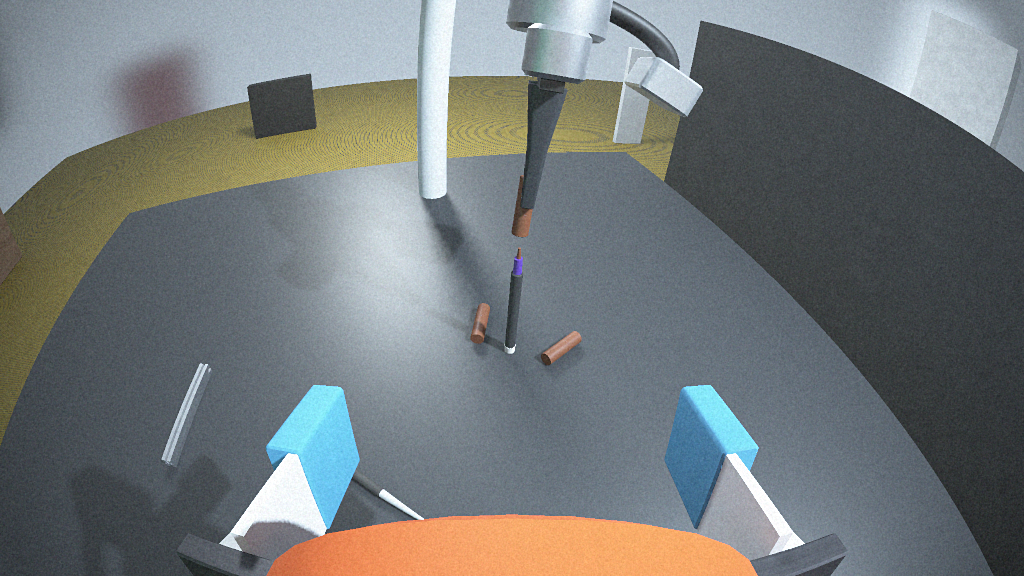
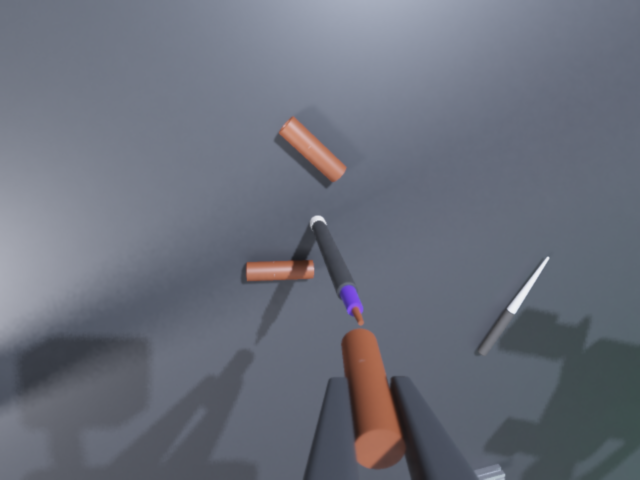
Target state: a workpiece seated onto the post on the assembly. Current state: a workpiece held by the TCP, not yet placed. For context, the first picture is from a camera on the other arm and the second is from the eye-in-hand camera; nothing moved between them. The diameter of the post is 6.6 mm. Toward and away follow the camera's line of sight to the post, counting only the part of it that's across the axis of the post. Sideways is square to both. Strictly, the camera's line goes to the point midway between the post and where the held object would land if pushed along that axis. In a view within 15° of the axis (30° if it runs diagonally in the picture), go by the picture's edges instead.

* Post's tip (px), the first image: (519, 248)
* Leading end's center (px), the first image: (519, 233)
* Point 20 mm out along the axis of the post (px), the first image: (522, 224)
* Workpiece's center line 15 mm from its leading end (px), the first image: (523, 213)
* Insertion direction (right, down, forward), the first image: [-0.07, 0.76, 0.64]
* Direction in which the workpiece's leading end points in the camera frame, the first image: [-0.14, 0.84, 0.53]
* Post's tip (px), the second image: (361, 323)
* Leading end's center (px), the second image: (358, 343)
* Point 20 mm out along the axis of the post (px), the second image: (377, 360)
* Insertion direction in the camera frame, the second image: [-0.15, -0.38, 0.91]
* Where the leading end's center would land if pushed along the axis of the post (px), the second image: (351, 325)
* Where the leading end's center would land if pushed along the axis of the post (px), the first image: (518, 245)

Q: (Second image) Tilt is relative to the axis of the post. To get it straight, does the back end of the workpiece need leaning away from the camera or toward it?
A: Away from the camera

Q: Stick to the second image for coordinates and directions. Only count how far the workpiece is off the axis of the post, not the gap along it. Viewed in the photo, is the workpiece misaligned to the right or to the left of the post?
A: Left

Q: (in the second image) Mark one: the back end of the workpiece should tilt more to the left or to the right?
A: right

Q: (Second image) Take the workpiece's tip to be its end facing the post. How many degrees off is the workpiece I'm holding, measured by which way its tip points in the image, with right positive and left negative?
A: 6°
